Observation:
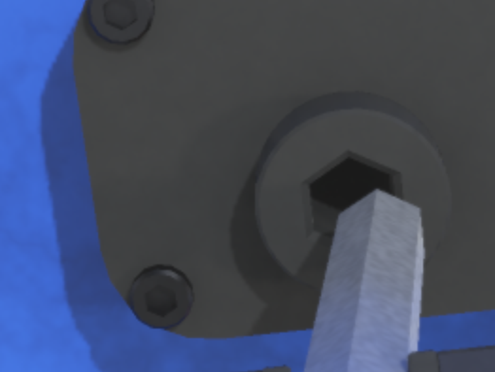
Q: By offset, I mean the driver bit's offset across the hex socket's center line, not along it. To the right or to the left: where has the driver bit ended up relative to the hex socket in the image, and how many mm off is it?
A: To the right, 2.2 mm
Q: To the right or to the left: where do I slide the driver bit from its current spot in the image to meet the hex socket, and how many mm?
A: To the left, 2.2 mm
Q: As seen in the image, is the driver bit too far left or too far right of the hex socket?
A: Too far right
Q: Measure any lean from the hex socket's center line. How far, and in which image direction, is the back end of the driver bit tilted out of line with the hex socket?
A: 6° to the left
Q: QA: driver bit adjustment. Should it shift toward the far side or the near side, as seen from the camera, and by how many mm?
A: Near side, 1.8 mm
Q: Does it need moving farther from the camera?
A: No.
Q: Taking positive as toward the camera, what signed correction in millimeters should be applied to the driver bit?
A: +1.8 mm
